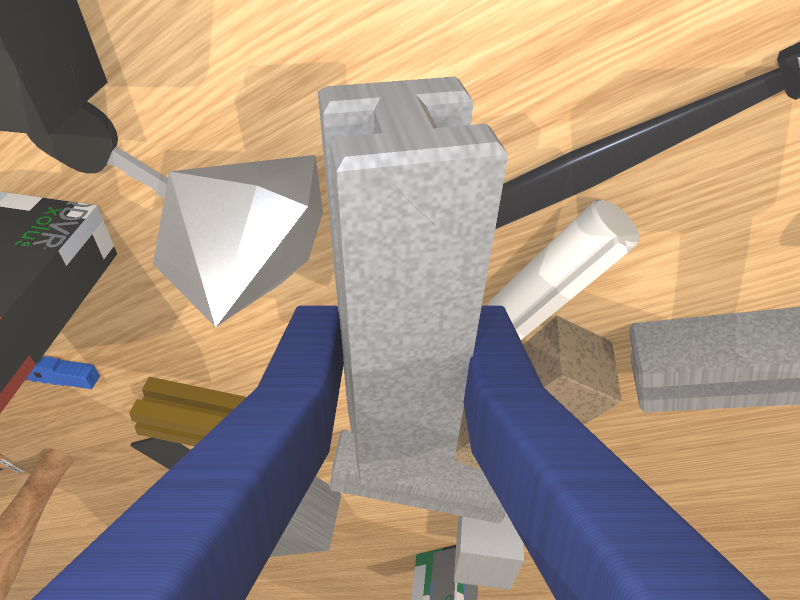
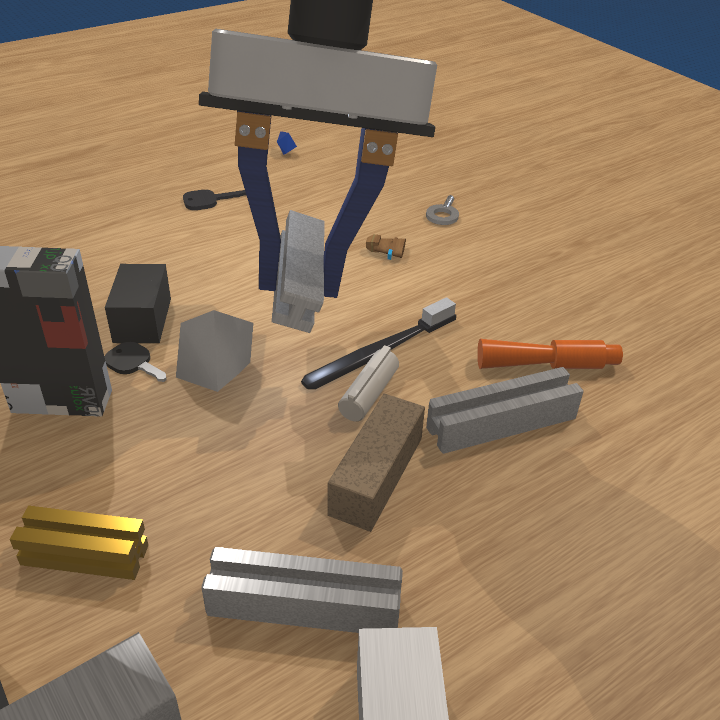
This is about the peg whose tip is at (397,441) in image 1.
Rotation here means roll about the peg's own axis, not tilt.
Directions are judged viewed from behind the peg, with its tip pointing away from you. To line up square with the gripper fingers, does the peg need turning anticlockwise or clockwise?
Clockwise
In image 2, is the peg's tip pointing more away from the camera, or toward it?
Toward
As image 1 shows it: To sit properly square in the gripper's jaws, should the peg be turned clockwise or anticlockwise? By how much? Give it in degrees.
12.0° clockwise
